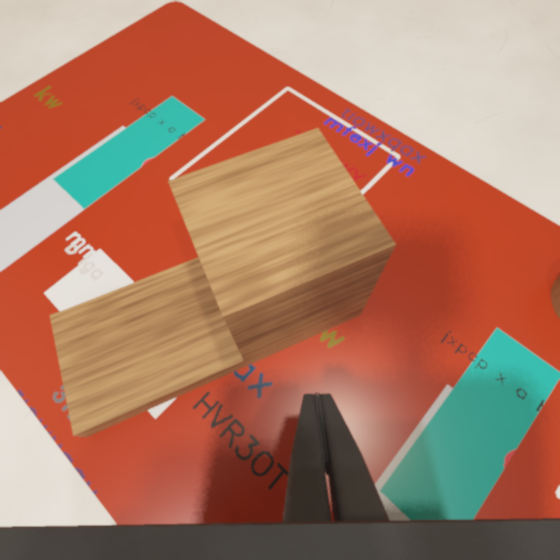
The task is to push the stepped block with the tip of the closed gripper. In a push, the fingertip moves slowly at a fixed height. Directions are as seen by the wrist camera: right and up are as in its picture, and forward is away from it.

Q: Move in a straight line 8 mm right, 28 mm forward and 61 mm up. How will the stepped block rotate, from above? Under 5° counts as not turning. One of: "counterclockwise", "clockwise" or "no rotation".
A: counterclockwise

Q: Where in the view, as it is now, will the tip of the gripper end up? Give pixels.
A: [329, 229]

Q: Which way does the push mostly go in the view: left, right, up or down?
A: up

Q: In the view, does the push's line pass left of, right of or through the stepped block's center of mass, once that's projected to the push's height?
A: Right of it

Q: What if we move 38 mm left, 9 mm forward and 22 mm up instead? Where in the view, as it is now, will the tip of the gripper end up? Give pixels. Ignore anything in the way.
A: [210, 330]
